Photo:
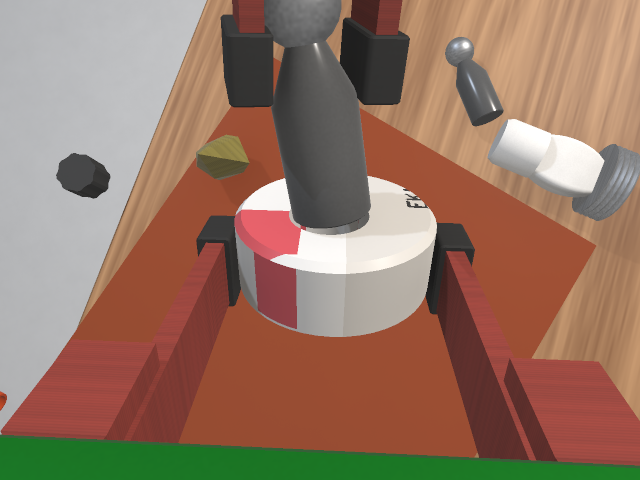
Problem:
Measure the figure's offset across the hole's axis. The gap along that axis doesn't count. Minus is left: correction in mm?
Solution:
-0.7 mm

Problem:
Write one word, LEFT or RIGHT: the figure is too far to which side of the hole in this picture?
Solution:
RIGHT

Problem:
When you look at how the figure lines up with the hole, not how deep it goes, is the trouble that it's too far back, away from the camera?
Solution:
No

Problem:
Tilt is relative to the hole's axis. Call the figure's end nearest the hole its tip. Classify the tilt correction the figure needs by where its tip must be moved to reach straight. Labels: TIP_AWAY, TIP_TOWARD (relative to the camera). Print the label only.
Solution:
TIP_AWAY

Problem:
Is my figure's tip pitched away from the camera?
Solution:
No.

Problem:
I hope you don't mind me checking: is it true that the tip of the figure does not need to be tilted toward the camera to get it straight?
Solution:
Yes

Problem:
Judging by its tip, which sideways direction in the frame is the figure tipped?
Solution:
Right
